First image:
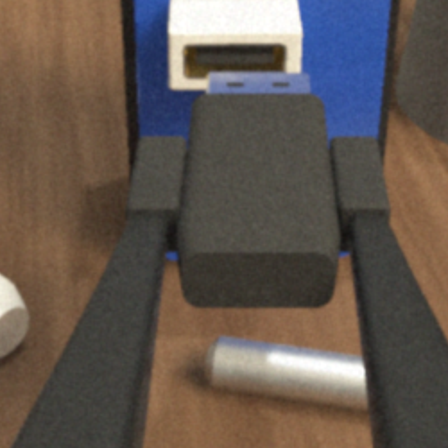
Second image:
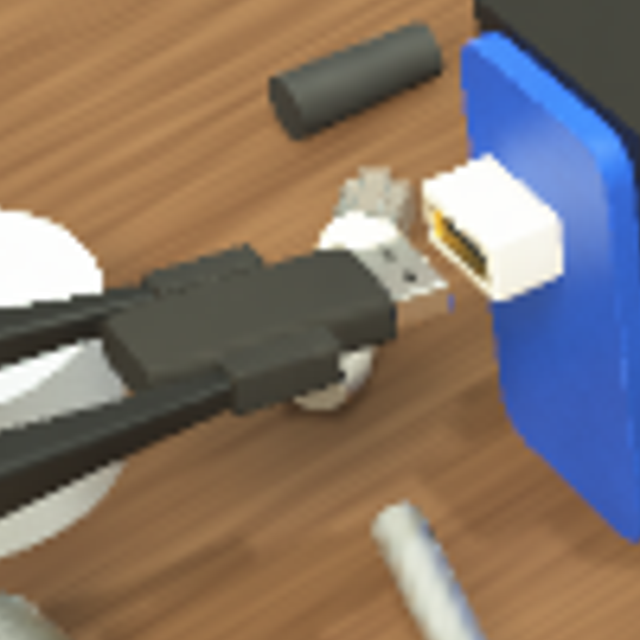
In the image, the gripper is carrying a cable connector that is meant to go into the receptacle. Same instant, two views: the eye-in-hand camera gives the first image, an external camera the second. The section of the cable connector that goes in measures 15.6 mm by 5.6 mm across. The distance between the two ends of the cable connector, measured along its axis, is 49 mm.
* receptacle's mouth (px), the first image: (234, 61)
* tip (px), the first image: (258, 87)
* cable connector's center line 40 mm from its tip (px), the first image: (258, 234)
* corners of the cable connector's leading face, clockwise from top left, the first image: (207, 71), (308, 71), (308, 103), (207, 103)
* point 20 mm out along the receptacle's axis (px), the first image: (238, 132)
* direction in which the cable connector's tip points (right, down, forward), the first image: [0.00, -0.43, 0.90]
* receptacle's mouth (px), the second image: (459, 243)
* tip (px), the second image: (426, 273)
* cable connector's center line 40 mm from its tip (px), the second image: (184, 346)
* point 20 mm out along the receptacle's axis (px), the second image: (345, 292)
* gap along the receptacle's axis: 7.8 mm
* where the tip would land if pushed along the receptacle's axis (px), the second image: (470, 254)
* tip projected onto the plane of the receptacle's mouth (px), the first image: (255, 61)

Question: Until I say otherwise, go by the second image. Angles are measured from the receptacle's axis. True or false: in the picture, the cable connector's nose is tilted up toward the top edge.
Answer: False

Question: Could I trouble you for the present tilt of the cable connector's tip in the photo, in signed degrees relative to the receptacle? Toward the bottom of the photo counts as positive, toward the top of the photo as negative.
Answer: +6°

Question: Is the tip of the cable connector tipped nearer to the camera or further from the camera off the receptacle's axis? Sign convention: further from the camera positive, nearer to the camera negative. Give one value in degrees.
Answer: 2

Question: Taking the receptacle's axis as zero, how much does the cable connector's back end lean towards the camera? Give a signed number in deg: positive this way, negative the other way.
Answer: 2

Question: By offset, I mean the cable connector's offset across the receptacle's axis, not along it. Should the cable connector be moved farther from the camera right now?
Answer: Yes

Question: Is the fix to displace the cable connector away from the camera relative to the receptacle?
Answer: Yes
